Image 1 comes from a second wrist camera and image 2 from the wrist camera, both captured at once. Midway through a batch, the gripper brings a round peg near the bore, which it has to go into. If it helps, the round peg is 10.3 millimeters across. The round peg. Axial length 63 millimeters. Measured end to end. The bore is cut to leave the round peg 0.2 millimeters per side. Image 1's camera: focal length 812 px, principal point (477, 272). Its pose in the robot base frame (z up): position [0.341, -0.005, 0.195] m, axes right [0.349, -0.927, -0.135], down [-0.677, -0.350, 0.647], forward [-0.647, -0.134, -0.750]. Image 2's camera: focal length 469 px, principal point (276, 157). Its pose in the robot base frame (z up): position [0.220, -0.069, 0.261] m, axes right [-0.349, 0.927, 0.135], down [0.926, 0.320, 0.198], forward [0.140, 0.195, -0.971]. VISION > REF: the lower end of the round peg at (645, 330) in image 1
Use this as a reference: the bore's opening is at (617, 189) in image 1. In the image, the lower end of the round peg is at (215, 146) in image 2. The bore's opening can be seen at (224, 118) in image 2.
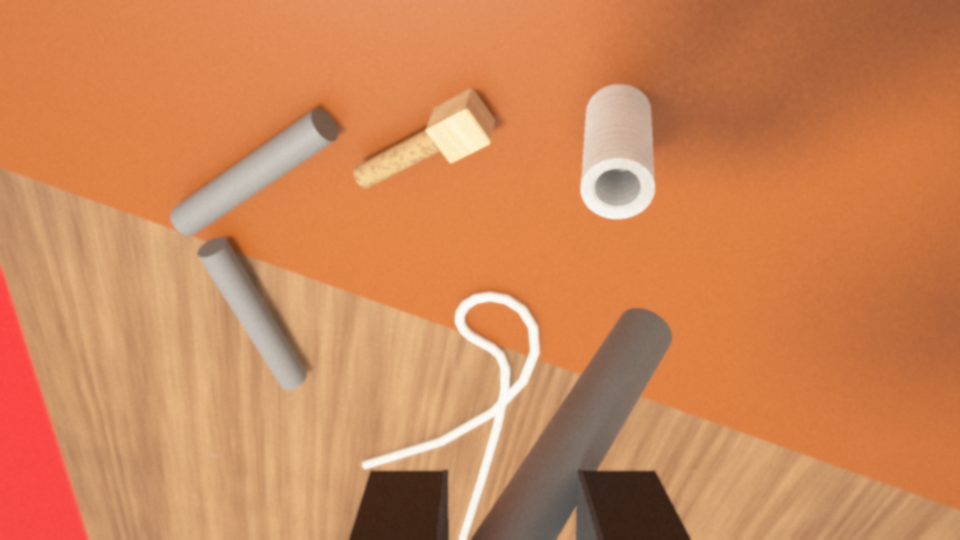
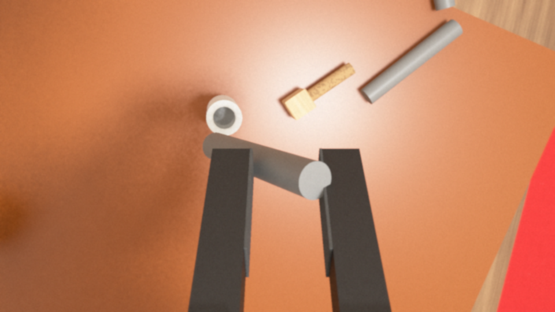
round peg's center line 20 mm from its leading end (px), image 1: (599, 403)
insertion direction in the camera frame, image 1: [0.14, -0.65, 0.75]
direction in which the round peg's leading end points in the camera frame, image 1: [0.52, -0.57, 0.64]
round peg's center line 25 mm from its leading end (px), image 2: (246, 156)
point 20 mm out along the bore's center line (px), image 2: (225, 123)
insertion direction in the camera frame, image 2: [-0.14, -0.20, 0.97]
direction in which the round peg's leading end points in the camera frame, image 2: [-0.52, -0.16, 0.84]
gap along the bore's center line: 51.1 mm
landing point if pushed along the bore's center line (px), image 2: (214, 127)
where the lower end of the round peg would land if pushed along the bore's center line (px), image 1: (640, 174)

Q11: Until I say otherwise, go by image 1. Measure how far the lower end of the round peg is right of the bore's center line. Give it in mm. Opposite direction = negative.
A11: +5.4

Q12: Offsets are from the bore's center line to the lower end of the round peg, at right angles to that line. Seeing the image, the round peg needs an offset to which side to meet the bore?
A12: The left

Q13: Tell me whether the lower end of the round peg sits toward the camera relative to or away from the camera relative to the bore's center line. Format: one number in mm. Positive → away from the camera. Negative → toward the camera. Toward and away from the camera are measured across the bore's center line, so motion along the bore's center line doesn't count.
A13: -3.8

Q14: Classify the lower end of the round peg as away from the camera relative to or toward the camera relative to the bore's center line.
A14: toward

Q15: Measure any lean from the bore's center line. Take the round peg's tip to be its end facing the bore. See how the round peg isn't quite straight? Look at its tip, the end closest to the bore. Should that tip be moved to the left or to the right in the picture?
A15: Left

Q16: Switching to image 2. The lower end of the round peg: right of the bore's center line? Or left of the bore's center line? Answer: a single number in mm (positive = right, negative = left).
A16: -4.8
